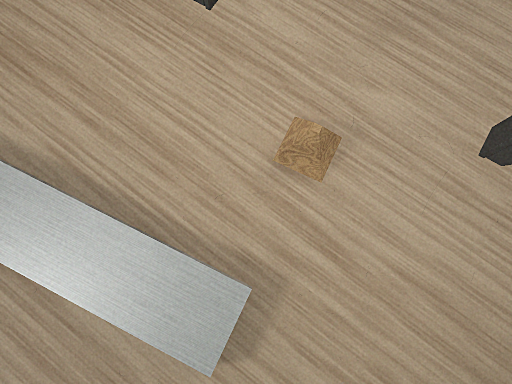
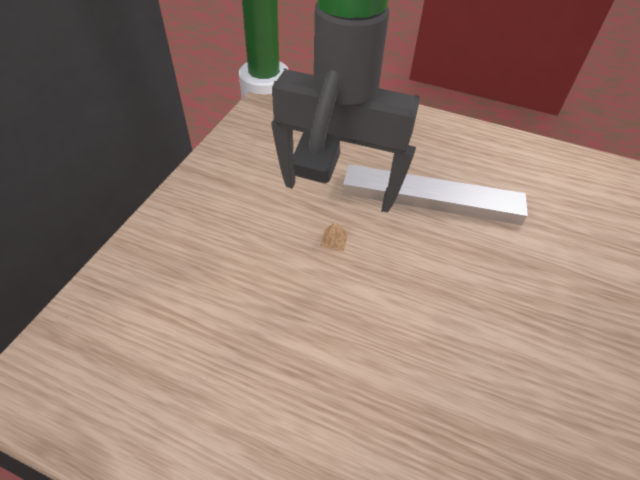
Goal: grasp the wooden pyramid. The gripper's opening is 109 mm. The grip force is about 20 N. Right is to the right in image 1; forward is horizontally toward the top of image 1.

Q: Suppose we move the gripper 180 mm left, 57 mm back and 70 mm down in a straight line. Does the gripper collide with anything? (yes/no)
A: yes
